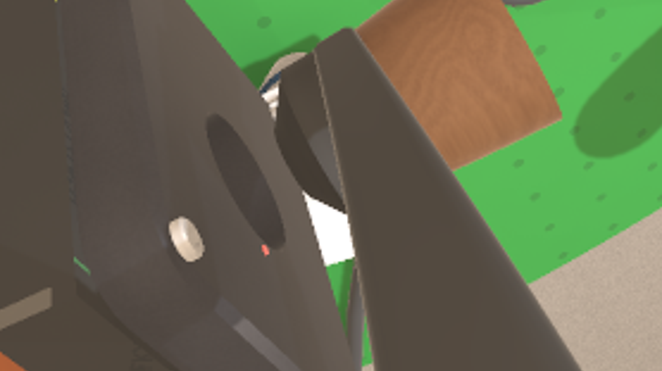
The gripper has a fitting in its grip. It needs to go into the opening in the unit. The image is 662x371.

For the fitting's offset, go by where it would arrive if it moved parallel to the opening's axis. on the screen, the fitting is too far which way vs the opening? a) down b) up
a
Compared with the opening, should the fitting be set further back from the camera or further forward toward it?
Further back
